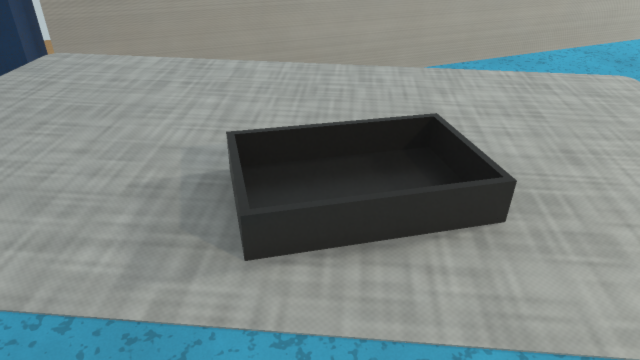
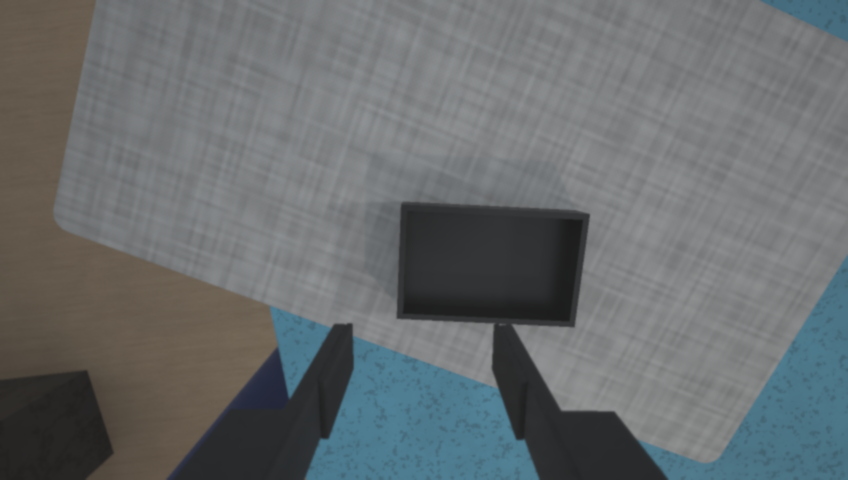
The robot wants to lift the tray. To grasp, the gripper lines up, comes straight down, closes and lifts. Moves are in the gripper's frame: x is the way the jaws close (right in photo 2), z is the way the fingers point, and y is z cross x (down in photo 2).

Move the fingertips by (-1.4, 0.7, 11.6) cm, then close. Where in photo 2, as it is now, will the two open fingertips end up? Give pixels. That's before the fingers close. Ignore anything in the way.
(366, 273) and (439, 274)

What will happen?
It's held firmly, and lifts cleanly.

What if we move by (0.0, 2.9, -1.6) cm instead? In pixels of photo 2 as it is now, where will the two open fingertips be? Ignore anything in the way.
(346, 452) and (497, 452)

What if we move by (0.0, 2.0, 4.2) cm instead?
(371, 343) and (474, 344)
